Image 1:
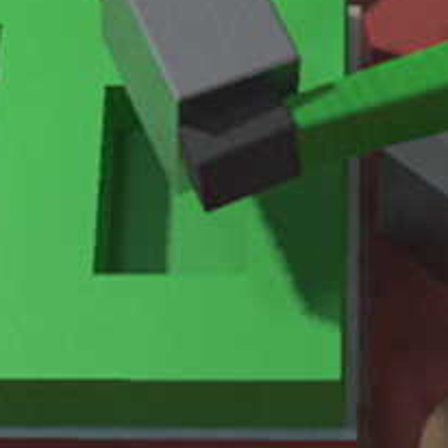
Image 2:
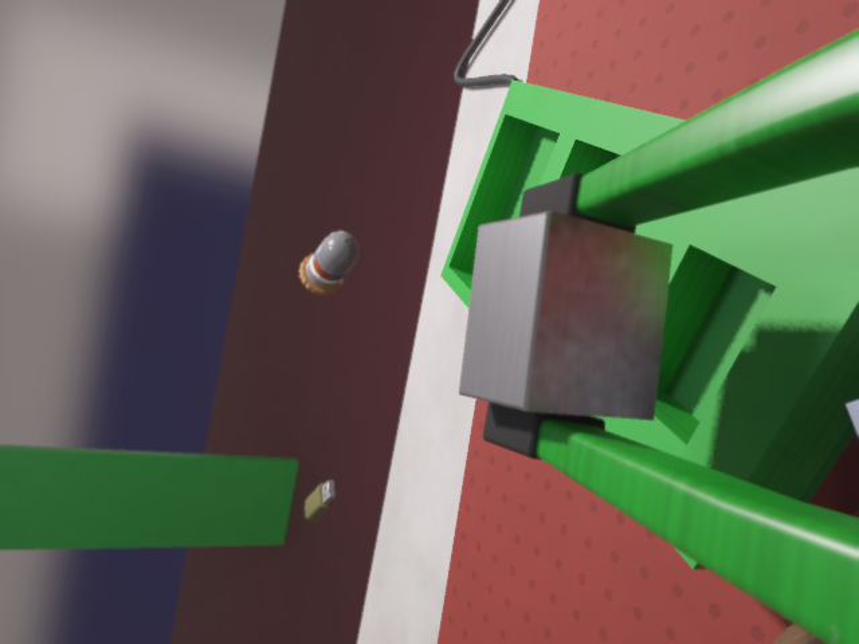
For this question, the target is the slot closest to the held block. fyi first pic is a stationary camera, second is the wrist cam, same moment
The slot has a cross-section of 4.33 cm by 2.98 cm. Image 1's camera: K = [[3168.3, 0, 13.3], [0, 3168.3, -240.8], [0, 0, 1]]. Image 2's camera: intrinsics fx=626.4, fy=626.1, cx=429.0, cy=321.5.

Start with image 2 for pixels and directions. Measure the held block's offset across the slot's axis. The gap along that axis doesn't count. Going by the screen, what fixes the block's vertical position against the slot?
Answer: Bring it higher

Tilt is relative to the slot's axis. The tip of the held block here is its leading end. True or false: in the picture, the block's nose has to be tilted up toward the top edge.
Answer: False

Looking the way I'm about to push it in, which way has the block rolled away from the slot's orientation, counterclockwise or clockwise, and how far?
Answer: Counterclockwise, 25°.

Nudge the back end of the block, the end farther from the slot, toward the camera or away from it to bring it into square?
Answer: Away from it

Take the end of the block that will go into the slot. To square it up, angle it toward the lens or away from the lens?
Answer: Toward the lens

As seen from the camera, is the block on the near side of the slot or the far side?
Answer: near

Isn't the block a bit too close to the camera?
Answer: Yes

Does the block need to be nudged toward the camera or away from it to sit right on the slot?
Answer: Away from it
